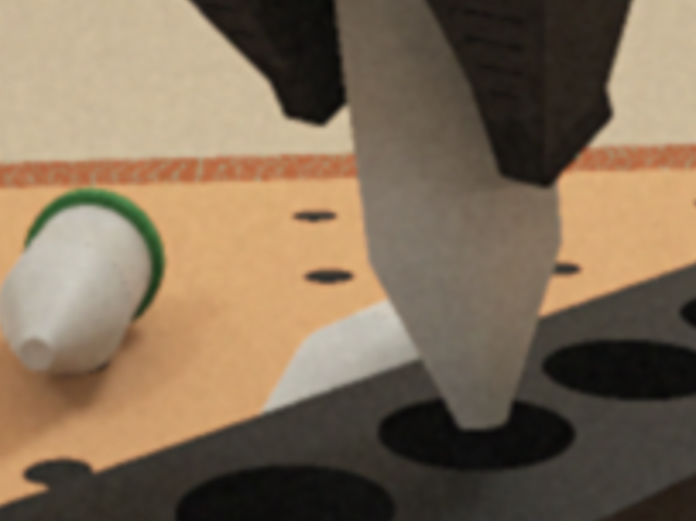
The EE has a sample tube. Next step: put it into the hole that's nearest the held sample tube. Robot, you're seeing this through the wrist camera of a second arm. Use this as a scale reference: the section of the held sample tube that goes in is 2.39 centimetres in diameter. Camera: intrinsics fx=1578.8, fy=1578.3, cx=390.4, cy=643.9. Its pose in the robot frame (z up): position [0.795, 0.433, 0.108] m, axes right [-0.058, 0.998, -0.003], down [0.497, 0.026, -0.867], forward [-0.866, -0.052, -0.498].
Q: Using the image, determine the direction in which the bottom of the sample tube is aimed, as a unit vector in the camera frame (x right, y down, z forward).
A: [0.12, 0.92, 0.38]
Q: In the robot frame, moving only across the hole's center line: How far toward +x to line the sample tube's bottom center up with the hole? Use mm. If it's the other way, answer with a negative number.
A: 1.5
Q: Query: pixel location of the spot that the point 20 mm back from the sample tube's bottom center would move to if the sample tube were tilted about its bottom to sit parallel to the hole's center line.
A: x=486, y=267
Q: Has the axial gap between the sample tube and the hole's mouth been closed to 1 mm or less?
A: Yes
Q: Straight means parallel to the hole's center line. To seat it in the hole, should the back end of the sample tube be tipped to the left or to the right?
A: right
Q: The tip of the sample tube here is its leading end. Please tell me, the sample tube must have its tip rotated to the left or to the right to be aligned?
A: To the left.
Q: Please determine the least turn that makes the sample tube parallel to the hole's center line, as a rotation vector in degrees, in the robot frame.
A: [-7, 7, 0]
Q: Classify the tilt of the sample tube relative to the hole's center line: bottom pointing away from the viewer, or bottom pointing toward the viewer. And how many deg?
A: 7.1° toward
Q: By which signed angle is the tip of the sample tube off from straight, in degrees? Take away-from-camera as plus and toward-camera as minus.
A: -7.1°
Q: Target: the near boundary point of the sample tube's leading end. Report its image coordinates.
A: x=481, y=428
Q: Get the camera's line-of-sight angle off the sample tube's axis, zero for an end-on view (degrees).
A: 75.4
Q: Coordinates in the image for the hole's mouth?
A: x=476, y=431
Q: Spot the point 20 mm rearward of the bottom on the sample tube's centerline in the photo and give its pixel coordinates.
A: x=466, y=263
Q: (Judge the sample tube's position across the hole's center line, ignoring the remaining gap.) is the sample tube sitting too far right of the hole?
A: yes
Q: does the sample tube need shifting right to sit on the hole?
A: no
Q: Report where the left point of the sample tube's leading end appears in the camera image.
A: x=458, y=424
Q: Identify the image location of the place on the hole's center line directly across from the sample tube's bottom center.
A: x=476, y=426
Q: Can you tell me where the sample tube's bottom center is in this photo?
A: x=482, y=422
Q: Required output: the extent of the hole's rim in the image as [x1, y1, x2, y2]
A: [377, 395, 575, 471]
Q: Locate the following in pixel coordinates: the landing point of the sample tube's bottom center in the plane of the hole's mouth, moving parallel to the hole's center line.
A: x=482, y=427
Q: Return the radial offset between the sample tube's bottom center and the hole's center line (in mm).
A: 1.7
